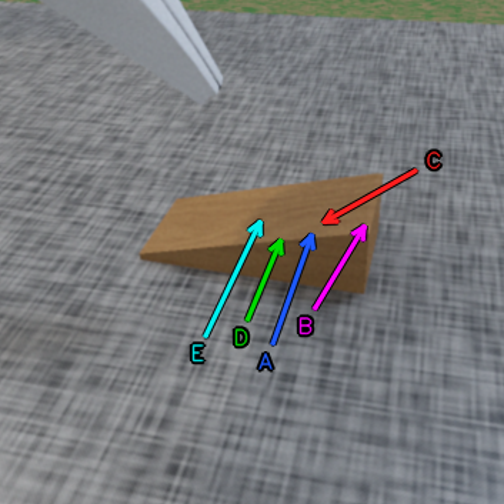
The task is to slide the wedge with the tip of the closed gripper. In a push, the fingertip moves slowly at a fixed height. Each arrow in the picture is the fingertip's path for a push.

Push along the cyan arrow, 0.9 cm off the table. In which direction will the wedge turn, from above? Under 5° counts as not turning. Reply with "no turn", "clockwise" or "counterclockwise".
clockwise
